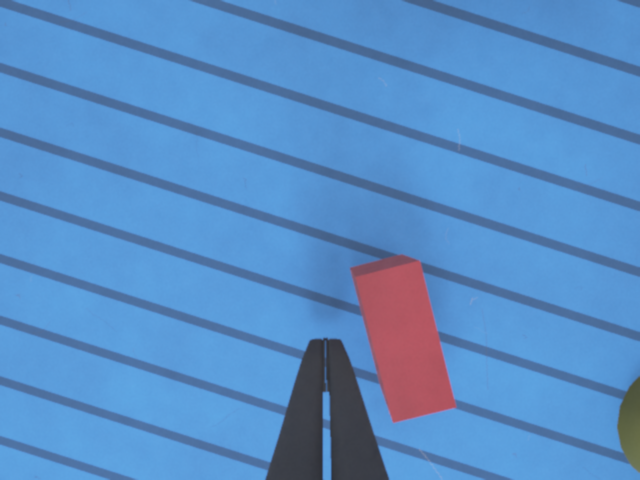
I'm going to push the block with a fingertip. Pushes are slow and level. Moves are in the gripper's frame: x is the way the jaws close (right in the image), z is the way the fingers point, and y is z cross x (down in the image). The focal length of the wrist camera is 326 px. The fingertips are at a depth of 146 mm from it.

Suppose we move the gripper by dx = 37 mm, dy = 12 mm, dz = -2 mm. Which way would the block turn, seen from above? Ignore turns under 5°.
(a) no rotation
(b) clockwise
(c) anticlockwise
c
